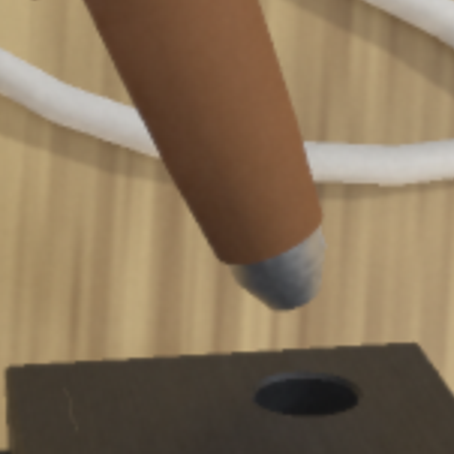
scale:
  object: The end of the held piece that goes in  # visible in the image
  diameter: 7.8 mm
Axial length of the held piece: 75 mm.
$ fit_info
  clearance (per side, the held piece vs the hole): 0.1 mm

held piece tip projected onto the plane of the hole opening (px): [292, 359]
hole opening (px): [306, 393]
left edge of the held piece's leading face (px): [268, 304]
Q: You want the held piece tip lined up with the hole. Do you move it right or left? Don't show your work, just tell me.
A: right
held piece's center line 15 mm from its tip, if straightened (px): [297, 111]
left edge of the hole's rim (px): [254, 392]
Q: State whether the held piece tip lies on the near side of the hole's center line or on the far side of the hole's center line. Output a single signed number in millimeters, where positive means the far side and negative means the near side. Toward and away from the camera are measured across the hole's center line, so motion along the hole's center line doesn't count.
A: 7
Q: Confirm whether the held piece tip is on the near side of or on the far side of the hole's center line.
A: far side
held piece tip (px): [294, 296]
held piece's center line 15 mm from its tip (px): [226, 130]
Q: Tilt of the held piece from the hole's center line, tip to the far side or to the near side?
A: far side
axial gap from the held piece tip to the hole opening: 5 mm
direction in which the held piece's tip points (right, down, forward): [0.35, 0.79, 0.50]
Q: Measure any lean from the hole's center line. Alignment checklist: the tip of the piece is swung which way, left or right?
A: right
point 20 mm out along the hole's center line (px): [312, 142]
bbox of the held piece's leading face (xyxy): [268, 281, 320, 311]
